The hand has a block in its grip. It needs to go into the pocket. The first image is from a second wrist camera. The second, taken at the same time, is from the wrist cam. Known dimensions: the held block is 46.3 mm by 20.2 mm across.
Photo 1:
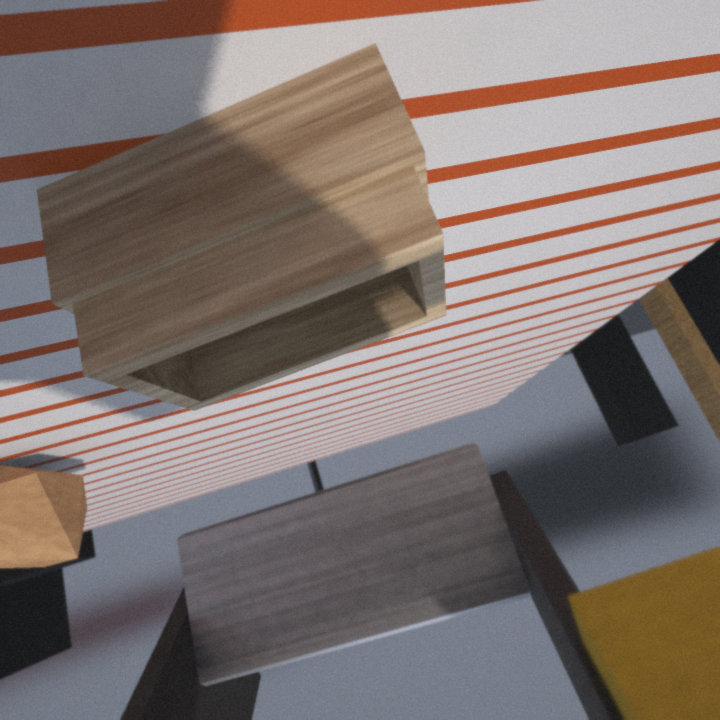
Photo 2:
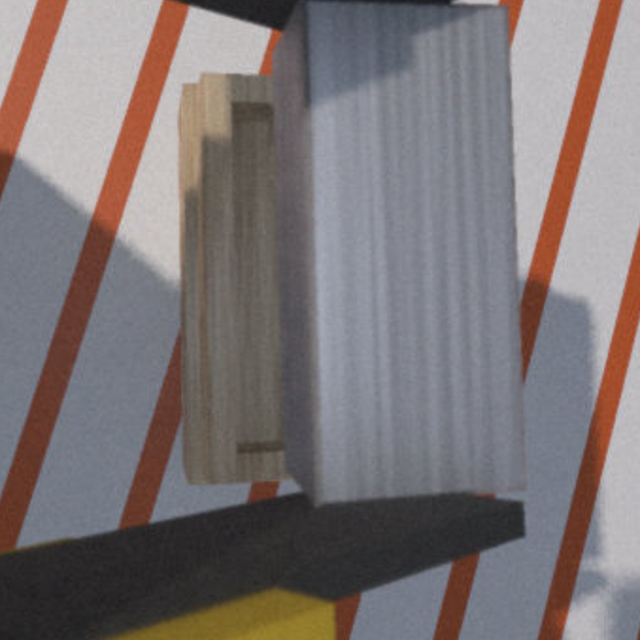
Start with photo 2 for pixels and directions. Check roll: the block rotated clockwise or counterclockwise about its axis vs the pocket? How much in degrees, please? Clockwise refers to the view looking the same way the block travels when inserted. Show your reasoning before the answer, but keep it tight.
Across its leading end, its midline runs from (358, 62) to (371, 456)
Matched to the pocket, that would run from (361, 63) to (368, 456)
So it's rolled about 1° counterclockwise
So: Counterclockwise, 1 degree
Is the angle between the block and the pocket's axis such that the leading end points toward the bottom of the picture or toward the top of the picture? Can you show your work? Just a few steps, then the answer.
Leading end at (364, 258)
20 mm back along its center line: (416, 248)
If it were straight, that would be at (416, 240)
The difference has a component of 7.6 px toward the bottom of the picture
At about 10.74 px/mm, that's 7.6 / 10.74 = 0.7 mm
Its tail end leans asin(0.7 / 20) = 2° that way, so its leading end points toward the top of the picture
So: Up
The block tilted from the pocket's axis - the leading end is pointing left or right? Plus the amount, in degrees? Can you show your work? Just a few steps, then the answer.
Leading end at (364, 258)
20 mm back along its center line: (416, 248)
If it were straight, that would be at (416, 240)
The difference has a component of 0.2 px left
At about 10.35 px/mm, that's 0.2 / 10.35 = 0.0 mm
Its tail end leans asin(0.0 / 20) = 0° that way
So: 0 degrees
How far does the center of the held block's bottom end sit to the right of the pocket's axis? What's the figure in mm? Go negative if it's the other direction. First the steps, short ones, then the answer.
Leading end at (364, 258), pocket at (316, 274)
Gap along the axis ≈ 27.3 mm
Pushed straight in, it lands at (319, 274)
Its miss has a component of 2.7 px right
Scale that way ≈ 6.8 px/mm
Offset = 2.7 / 6.8 = 0.4 mm
So: 0.4
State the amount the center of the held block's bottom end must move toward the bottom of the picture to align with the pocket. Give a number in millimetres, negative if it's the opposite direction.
0.0
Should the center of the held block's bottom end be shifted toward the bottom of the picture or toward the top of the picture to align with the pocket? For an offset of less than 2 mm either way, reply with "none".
none
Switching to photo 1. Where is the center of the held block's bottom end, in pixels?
(338, 490)
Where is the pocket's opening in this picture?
(293, 342)
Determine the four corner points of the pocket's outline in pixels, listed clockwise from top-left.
(125, 374), (419, 260), (427, 316), (201, 401)
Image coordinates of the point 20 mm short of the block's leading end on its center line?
(372, 620)
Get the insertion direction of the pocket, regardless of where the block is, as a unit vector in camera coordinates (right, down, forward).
[-0.31, -0.90, 0.30]
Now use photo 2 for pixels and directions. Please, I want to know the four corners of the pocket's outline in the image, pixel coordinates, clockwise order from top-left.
(230, 101), (391, 106), (401, 445), (236, 453)
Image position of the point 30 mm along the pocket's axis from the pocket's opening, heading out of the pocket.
(366, 256)
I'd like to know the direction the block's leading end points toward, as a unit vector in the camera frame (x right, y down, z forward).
[-0.21, 0.03, 0.98]
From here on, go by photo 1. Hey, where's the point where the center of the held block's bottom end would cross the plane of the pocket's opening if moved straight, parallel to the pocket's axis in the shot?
(293, 342)
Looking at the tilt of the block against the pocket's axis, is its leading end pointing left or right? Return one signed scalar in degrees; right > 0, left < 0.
2
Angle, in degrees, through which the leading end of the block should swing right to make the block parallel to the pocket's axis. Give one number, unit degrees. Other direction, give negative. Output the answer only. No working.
-2
